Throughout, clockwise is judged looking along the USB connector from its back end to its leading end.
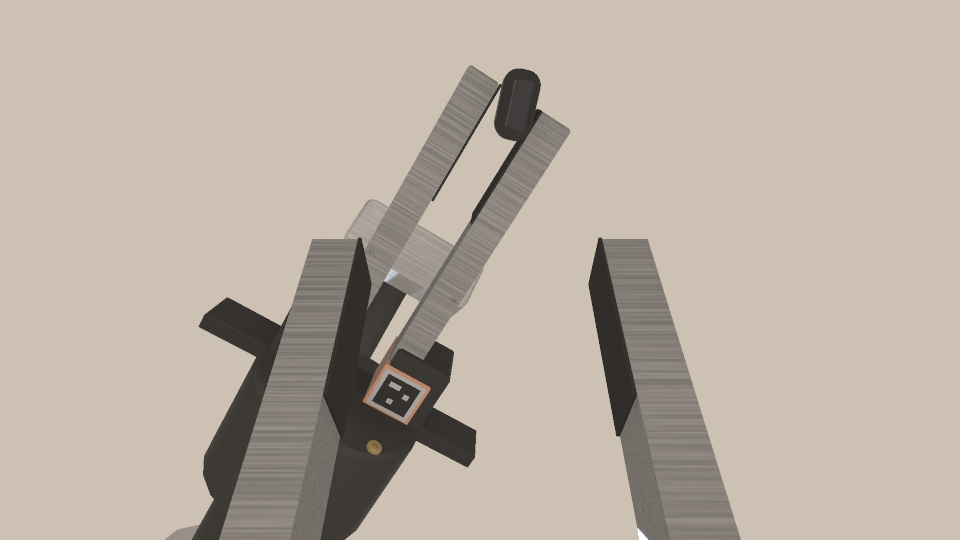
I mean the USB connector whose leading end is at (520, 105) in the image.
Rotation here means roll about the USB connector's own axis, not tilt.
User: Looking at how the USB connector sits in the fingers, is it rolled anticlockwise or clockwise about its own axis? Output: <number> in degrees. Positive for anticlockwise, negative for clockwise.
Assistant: -19
